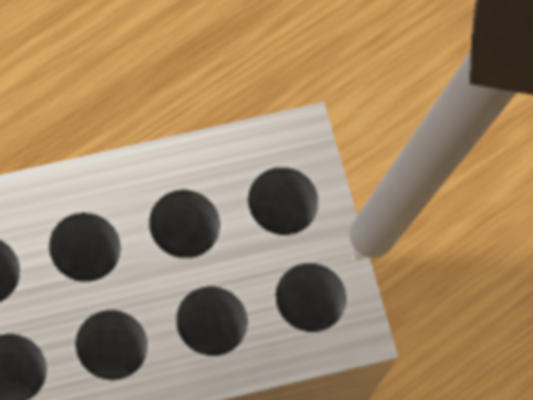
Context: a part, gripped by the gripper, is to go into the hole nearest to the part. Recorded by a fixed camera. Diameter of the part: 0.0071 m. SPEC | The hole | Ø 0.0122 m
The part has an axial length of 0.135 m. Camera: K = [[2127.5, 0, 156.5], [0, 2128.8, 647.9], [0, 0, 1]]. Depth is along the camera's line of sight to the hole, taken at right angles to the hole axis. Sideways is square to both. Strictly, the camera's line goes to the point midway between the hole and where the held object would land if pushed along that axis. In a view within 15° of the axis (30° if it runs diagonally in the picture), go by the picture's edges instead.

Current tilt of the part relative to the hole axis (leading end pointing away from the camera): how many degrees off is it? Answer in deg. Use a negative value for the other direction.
6
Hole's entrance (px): [311, 297]
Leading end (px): [354, 258]
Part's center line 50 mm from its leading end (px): [414, 178]
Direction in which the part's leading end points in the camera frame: [-0.07, 0.03, 1.00]
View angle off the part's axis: 15°
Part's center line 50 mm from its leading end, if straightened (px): [419, 136]
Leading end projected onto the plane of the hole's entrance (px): [331, 302]
